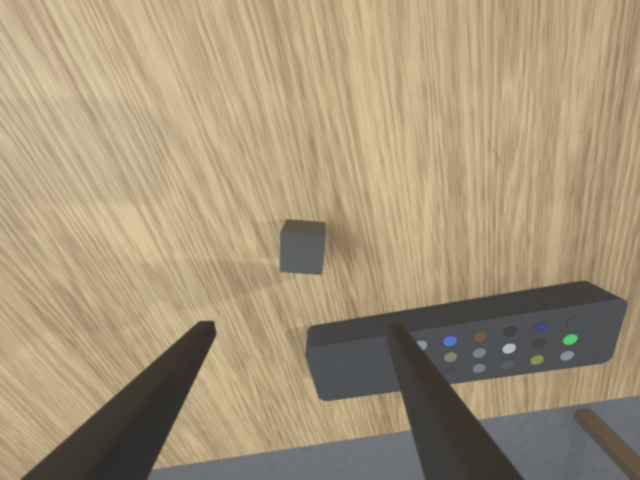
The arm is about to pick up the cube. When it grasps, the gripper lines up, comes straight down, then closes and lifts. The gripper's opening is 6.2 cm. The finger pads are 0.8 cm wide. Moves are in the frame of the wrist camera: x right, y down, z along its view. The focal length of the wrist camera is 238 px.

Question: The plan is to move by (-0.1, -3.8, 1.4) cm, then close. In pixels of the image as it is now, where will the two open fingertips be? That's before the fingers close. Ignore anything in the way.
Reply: (227, 226) and (374, 228)

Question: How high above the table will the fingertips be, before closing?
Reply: 2.7 cm

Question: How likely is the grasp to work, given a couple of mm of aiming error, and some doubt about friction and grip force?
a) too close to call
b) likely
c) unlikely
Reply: c

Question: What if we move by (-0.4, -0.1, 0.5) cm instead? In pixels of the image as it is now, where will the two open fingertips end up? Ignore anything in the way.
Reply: (212, 320) and (372, 323)

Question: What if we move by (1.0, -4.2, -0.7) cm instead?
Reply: (235, 210) and (421, 212)
